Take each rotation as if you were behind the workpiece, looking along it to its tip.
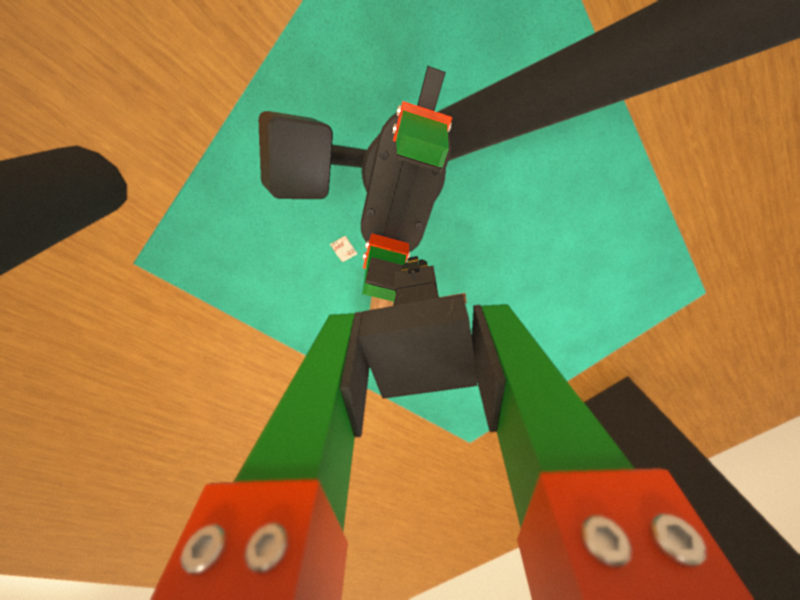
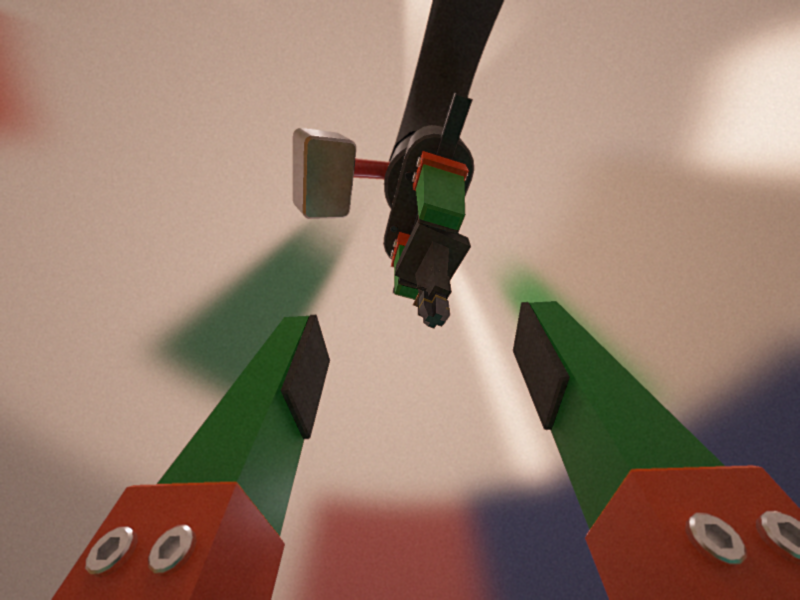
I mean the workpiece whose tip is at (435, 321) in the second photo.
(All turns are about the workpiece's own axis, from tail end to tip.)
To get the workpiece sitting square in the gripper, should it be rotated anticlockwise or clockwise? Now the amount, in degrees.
clockwise, 8 deg
